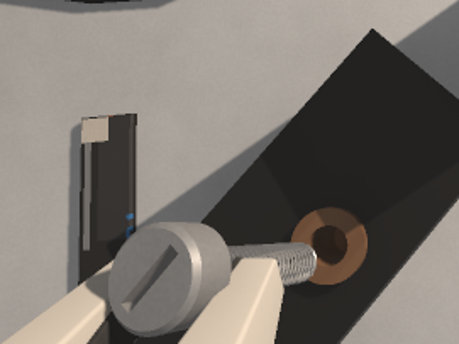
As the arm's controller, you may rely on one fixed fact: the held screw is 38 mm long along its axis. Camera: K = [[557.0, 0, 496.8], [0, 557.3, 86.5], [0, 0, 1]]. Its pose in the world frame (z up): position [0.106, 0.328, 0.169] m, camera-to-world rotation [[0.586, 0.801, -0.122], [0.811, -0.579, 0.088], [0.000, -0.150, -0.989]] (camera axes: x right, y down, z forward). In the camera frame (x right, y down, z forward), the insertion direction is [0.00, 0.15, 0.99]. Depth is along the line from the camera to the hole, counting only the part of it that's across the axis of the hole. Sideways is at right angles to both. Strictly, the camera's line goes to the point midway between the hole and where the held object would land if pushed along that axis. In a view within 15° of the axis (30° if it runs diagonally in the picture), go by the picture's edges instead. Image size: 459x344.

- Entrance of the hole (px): [327, 245]
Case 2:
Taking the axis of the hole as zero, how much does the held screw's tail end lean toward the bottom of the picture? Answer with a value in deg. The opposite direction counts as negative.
-10
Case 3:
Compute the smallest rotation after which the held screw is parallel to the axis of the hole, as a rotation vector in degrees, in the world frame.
[-7, 12, 0]
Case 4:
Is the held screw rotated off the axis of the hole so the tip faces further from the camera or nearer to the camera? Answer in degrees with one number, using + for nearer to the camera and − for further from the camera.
9
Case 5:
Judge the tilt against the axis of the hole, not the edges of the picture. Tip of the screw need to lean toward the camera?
No
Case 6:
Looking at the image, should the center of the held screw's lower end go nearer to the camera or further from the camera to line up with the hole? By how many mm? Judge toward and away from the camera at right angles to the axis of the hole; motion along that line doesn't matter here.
Further, 0.1 mm
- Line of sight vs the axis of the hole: 18 degrees
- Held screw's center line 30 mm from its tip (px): [190, 274]
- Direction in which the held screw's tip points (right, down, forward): [0.22, 0.24, 0.95]
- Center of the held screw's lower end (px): [300, 262]
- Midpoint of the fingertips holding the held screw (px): [202, 272]
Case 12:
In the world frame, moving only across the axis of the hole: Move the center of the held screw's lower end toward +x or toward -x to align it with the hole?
-x
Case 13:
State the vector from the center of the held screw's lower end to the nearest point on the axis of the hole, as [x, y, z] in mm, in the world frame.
[-0.8, 0.1, 0.0]
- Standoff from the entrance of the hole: 19.7 mm
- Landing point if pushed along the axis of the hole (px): [329, 249]
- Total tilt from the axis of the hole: 14 degrees
